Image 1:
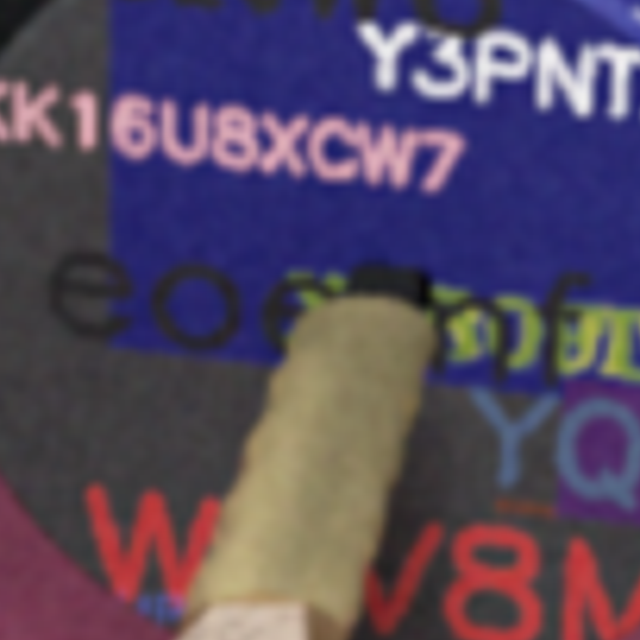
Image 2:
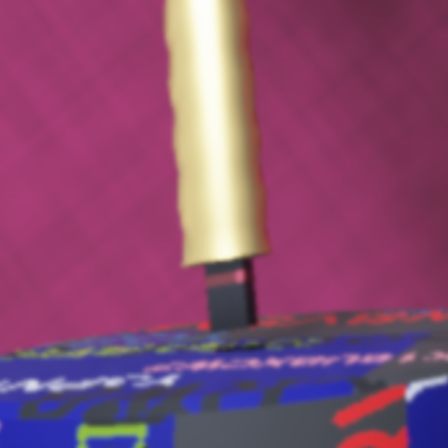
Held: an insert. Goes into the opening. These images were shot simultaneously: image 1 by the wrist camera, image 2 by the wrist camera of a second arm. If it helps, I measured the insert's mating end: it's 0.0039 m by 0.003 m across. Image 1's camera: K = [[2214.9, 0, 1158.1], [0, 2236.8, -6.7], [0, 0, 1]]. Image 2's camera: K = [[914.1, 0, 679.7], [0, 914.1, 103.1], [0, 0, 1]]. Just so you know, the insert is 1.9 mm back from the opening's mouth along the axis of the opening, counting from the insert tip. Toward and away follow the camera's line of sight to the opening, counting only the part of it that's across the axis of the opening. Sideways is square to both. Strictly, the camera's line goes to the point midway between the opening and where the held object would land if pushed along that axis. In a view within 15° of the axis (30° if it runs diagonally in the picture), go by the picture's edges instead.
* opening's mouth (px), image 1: (394, 287)
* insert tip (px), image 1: (384, 281)
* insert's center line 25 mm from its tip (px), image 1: (288, 560)
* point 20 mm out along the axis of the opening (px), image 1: (267, 468)
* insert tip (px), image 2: (234, 329)
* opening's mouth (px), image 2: (240, 348)
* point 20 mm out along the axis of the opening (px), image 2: (242, 123)
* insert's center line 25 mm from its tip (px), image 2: (210, 53)
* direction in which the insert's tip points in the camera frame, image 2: [0.17, 0.97, -0.16]
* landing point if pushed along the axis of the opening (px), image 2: (234, 351)
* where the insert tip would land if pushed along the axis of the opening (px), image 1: (394, 267)
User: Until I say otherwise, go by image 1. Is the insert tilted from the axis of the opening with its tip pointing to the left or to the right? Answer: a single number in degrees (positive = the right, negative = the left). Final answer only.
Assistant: -9
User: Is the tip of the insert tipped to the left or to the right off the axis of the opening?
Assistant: left
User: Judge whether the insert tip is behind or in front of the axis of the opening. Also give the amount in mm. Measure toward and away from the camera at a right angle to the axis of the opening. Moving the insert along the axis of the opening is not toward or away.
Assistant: in front, 1 mm
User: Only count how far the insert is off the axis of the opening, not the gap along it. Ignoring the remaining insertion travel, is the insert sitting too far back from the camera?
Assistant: No.
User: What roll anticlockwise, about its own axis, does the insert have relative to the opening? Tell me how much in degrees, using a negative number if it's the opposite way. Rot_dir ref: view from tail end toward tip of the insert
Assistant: 3
